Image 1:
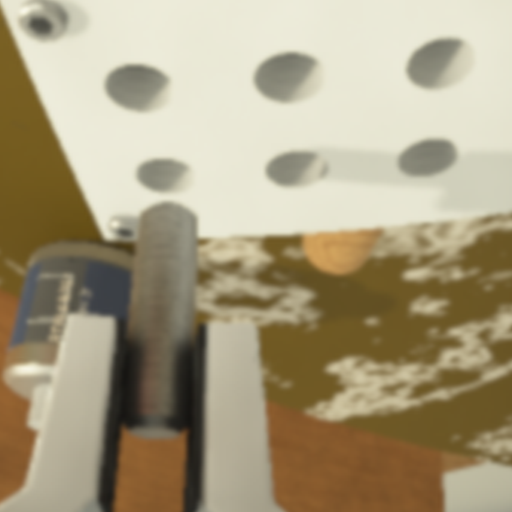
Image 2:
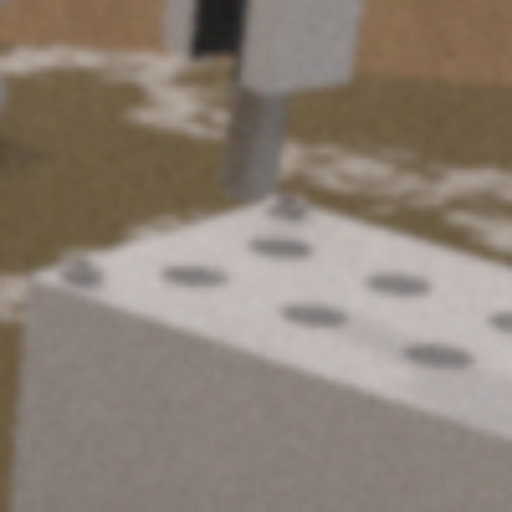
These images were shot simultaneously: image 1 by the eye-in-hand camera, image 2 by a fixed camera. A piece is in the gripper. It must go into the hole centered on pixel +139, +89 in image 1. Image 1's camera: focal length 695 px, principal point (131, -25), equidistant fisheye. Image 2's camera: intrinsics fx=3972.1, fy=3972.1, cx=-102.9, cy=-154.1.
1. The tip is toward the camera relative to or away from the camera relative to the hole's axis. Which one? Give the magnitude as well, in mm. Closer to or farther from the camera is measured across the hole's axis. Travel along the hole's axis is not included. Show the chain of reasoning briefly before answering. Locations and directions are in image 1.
Image 1: tip at (168, 212), hole at (139, 89)
Image 2: tip at (248, 193), hole at (280, 248)
Let g be the gap along the axis, d the offset away from image 1's camera, and s the offset to the right in image 1
s ≈ 6.6 mm
In image 1 it looks 17.3 mm out along the axis: 0.74 g + 0.67 d - 0.03 s = 17.3
In image 2 it looks 7.5 mm out along the axis: 0.95 g - 0.2 d - 0.23 s = 7.5
Solving: g = 12.2 mm, d = 12.7 mm
Answer: away, 12.7 mm

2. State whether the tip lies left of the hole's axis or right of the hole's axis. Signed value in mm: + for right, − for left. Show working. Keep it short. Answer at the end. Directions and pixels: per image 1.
Tip at (168, 212), hole at (139, 89)
Gap along the axis ≈ 12.1 mm
Pushed straight in, it lands at (175, 148)
Its miss has a component of 44.1 px right
Scale that way ≈ 6.65 px/mm
Offset = 44.1 / 6.65 = 6.6 mm
Answer: 6.6

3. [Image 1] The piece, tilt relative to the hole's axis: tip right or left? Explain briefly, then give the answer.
Tip at (168, 212)
30 mm back along its center line: (156, 408)
If it were straight, that would be at (145, 407)
The difference has a component of 10.7 px right
At about 8.15 px/mm, that's 10.7 / 8.15 = 1.3 mm
Its rear end leans asin(1.3 / 30) = 2° that way, so its tip points left
Answer: left
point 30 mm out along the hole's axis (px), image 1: (108, 273)
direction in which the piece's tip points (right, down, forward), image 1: [0.08, -0.62, 0.78]
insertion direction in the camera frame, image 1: [0.13, -0.61, 0.78]
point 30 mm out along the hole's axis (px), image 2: (298, 57)
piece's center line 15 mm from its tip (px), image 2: (259, 97)
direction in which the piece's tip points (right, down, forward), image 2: [-0.09, 0.96, 0.25]
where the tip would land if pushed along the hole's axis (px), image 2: (241, 271)

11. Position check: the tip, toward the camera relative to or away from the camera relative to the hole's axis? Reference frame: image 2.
toward

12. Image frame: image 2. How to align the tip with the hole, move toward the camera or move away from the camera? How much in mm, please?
away, 13.3 mm
